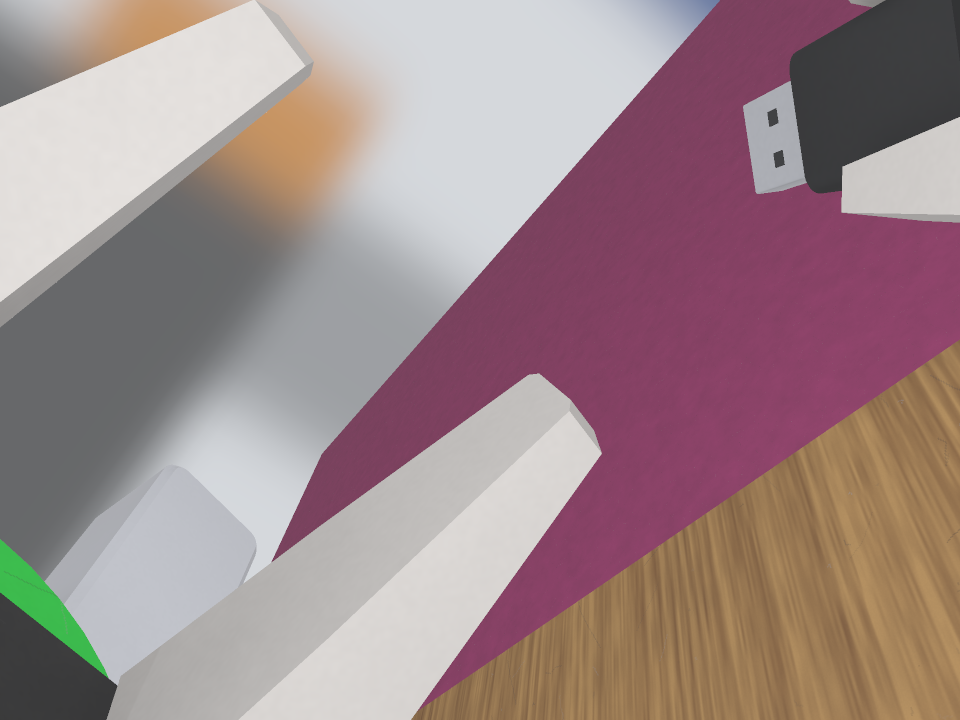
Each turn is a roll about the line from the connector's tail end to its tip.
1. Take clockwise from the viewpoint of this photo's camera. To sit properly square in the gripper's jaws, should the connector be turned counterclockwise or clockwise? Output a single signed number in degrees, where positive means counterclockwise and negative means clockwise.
-12

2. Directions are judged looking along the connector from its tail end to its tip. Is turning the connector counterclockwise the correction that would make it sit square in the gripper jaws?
no

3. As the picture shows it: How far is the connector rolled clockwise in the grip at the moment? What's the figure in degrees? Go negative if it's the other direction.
-12

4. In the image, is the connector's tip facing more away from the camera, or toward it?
away

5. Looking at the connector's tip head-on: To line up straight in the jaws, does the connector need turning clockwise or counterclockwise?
counterclockwise
